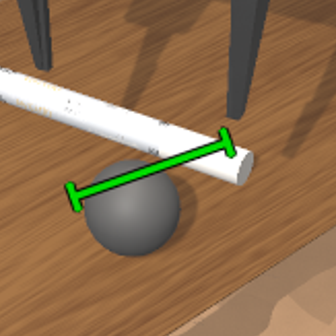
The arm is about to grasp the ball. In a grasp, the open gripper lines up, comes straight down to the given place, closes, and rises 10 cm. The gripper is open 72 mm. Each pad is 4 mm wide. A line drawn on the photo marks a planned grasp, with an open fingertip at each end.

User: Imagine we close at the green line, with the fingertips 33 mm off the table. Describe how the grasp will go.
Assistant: It slips out of the fingers as they lift.
